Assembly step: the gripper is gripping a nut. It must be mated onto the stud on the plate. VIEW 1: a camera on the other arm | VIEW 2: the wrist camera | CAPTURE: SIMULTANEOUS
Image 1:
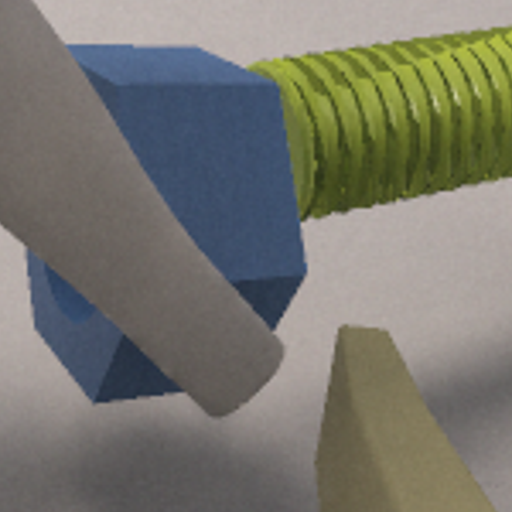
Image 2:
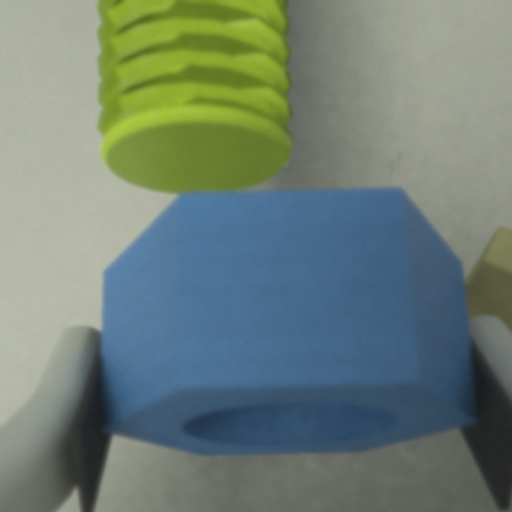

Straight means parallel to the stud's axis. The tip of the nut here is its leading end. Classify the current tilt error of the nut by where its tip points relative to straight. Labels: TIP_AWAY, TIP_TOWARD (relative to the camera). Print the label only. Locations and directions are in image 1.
TIP_AWAY
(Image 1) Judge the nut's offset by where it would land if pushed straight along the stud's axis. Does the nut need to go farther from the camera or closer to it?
Farther from the camera, by 7.9 mm.
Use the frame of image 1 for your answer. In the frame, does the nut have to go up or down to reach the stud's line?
It has to go up in the frame.
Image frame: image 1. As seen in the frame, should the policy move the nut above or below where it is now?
Above
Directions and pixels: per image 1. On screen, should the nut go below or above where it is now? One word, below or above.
above
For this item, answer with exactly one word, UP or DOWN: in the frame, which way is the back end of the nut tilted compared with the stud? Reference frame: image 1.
UP
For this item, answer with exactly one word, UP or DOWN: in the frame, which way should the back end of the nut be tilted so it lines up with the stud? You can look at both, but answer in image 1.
DOWN
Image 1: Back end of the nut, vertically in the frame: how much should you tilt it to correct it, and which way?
6.9°, down
